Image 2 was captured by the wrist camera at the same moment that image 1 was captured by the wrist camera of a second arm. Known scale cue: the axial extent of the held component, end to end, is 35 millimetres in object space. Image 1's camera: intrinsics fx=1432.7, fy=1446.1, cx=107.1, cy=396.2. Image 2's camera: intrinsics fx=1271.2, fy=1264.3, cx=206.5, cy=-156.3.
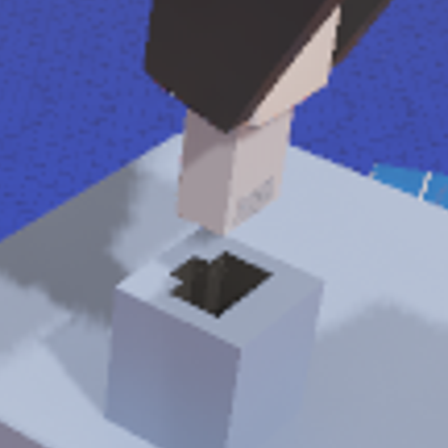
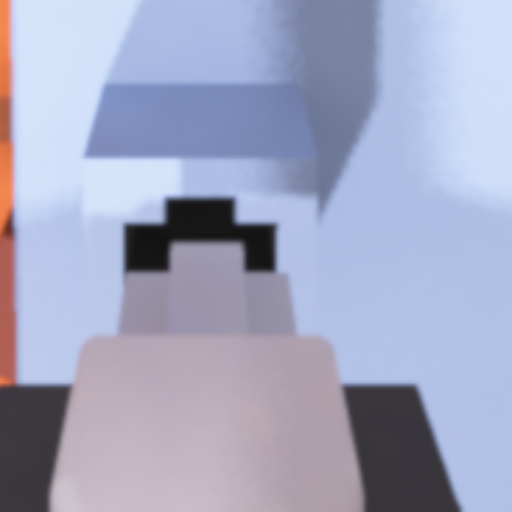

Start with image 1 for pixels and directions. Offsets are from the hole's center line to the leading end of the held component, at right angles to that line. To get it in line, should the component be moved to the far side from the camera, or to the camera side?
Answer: To the camera side, 0.9 mm.
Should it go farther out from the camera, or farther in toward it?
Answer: Farther in toward the camera, 0.9 mm.
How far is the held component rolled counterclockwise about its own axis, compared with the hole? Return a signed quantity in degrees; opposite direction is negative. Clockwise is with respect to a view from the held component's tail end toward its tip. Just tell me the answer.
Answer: 0
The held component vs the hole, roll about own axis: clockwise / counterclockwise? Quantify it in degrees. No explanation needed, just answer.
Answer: 0 deg
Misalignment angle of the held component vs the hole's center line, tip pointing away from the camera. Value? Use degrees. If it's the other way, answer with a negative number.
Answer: 0
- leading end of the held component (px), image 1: (227, 207)
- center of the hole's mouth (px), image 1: (221, 283)
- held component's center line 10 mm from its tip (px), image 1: (238, 129)
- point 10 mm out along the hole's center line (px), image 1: (231, 210)
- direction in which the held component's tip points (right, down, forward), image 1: [-0.07, 0.78, 0.62]
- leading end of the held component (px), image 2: (207, 315)
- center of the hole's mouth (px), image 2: (200, 267)
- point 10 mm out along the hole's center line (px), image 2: (199, 327)
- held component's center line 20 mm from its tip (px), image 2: (207, 483)
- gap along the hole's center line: 9.8 mm
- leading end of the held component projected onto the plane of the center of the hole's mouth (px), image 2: (207, 256)
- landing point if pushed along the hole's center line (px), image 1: (218, 278)
